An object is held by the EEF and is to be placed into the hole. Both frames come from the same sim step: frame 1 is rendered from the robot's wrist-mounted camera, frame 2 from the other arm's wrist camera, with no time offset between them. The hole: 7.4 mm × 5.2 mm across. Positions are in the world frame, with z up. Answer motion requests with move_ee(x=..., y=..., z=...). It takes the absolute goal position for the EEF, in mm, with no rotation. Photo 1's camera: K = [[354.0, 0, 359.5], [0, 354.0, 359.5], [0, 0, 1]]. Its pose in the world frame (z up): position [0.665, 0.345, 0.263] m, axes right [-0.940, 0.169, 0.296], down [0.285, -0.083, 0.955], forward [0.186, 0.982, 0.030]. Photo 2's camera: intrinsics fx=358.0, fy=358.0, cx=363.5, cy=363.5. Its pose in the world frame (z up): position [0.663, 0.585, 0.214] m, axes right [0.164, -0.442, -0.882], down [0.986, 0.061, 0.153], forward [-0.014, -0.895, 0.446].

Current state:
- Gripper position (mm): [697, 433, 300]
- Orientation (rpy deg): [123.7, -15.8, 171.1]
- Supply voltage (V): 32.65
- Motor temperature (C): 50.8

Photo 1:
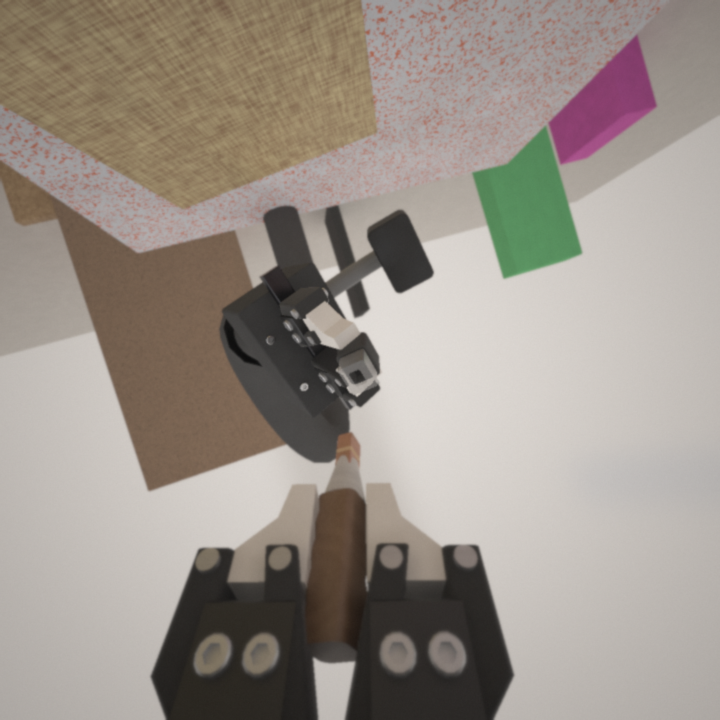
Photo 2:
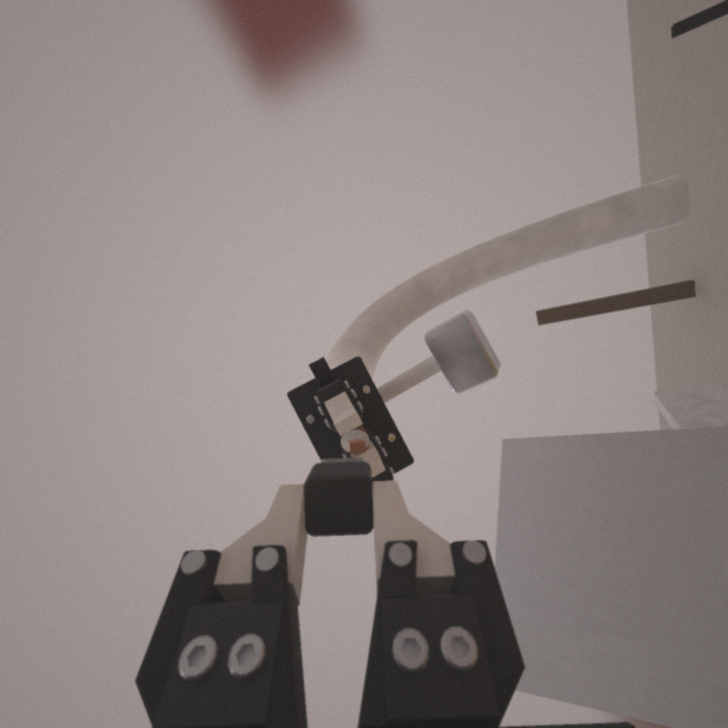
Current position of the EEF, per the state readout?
[697, 433, 300]
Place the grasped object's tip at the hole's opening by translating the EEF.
move_ee(x=697, y=471, z=285)
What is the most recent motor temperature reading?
50.8 C
